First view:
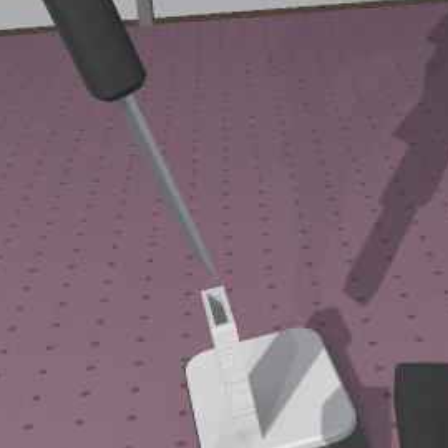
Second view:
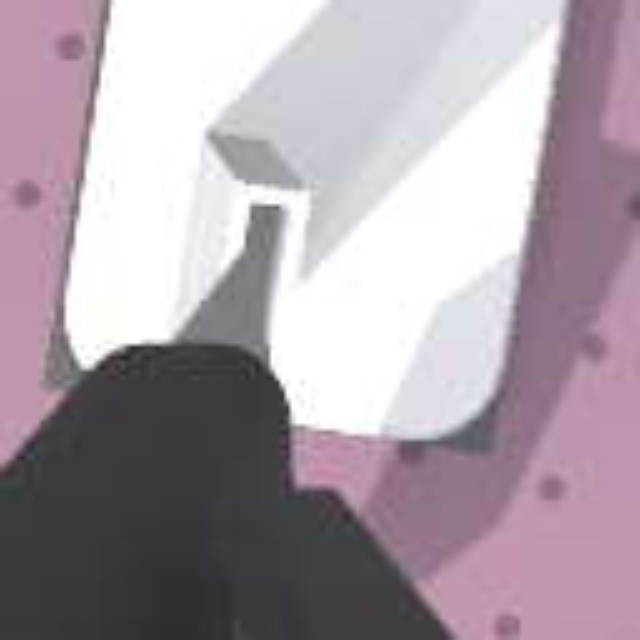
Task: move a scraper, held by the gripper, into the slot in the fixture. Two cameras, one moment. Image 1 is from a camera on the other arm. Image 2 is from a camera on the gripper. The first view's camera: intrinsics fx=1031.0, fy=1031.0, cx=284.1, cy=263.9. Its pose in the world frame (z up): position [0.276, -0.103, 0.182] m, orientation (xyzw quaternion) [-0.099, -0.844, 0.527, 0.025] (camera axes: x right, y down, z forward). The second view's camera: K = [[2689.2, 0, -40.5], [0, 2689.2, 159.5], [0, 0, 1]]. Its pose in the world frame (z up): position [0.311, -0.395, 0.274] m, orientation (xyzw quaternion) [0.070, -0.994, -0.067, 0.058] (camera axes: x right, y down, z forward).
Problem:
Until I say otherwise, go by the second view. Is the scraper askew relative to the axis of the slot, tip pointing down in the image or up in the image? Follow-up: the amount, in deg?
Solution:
down, 2°
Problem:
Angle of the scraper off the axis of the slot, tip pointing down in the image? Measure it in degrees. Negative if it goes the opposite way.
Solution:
2
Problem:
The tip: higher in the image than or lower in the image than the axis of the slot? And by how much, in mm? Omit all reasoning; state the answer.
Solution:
lower, 0.5 mm
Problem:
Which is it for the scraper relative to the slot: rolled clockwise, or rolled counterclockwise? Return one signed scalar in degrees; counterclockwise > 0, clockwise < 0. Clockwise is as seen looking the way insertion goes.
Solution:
11
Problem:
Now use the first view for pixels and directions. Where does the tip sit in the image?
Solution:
(207, 270)
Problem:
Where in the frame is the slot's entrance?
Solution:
(217, 306)
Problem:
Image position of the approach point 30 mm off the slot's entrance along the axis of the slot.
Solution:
(193, 210)
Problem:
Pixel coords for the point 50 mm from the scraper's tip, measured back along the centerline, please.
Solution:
(129, 108)
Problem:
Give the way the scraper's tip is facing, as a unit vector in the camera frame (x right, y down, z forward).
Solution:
[0.36, 0.81, 0.46]
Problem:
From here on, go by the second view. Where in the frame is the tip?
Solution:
(263, 346)
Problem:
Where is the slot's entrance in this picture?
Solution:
(252, 315)
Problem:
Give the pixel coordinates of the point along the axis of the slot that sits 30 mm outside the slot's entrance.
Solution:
(289, 386)
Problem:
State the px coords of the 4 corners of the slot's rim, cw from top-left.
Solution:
(250, 201), (291, 207), (255, 427), (214, 421)
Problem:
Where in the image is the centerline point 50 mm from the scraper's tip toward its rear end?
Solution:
(197, 469)
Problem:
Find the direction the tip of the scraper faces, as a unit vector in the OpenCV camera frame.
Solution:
[0.20, -0.09, 0.98]
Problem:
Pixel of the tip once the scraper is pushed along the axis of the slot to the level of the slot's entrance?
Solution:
(250, 320)
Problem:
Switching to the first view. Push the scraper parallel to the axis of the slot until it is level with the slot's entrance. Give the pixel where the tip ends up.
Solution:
(216, 307)
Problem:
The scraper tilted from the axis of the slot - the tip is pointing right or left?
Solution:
right
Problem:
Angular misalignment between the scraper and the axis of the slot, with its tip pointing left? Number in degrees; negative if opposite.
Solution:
-11
